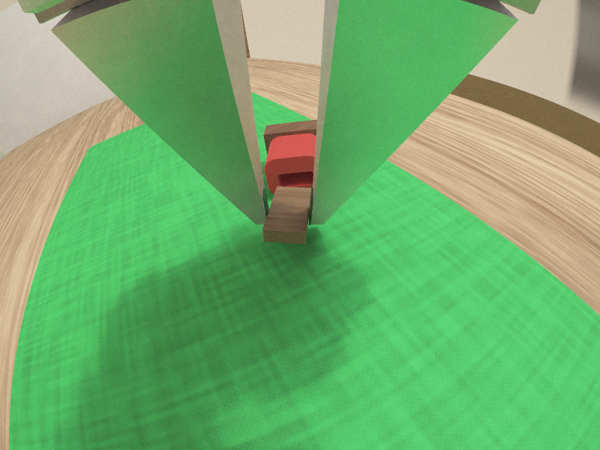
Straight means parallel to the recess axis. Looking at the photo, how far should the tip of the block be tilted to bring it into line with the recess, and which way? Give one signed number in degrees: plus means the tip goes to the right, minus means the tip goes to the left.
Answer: -5°
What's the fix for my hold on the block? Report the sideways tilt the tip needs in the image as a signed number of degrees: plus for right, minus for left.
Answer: -5°
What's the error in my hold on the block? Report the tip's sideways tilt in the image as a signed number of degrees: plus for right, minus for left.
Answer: 5°
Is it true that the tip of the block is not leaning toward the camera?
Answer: Yes
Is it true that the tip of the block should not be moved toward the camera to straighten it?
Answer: No
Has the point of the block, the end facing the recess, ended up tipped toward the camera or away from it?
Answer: Away from it
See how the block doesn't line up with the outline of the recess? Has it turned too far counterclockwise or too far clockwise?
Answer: clockwise
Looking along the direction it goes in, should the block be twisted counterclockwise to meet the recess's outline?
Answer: Yes.
